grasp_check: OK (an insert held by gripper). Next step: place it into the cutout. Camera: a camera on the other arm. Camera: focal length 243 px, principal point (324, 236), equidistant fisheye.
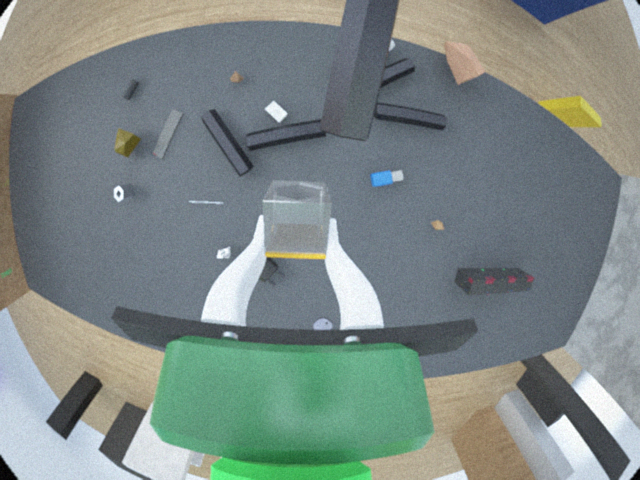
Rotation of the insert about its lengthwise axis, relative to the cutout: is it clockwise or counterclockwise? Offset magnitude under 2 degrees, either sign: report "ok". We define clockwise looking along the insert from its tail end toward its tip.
clockwise
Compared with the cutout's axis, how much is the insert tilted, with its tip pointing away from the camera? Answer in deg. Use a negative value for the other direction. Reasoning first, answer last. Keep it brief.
Tip at (344, 134)
50 mm back along its center line: (368, 24)
If it were straight, that would be at (355, 25)
The difference has a component of 3.4 px closer to the camera
At about 0.85 px/mm, that's 3.4 / 0.85 = 4.0 mm
Its tail end leans asin(4.0 / 50) = 5° that way, so its tip points farther from the camera
Answer: 5
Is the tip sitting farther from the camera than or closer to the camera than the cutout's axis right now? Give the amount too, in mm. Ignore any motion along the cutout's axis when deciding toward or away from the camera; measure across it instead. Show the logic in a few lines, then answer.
Tip at (344, 134), cutout at (298, 190)
Gap along the axis ≈ 24.6 mm
Pushed straight in, it lands at (339, 188)
Its miss has a component of 4.3 px farther from the camera
Scale that way ≈ 0.67 px/mm
Offset = 4.3 / 0.67 = 6.4 mm
Answer: farther, 6.4 mm
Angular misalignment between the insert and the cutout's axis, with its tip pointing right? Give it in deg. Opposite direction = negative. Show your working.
Tip at (344, 134)
50 mm back along its center line: (368, 24)
If it were straight, that would be at (355, 25)
The difference has a component of 12.4 px right
At about 2.45 px/mm, that's 12.4 / 2.45 = 5.1 mm
Its tail end leans asin(5.1 / 50) = 6° that way, so its tip points left
Answer: -6
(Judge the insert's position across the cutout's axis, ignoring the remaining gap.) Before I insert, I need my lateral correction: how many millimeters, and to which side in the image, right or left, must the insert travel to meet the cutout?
17.8 mm, left
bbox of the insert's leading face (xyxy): [322, 129, 366, 140]
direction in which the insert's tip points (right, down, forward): [-0.18, 0.83, 0.53]
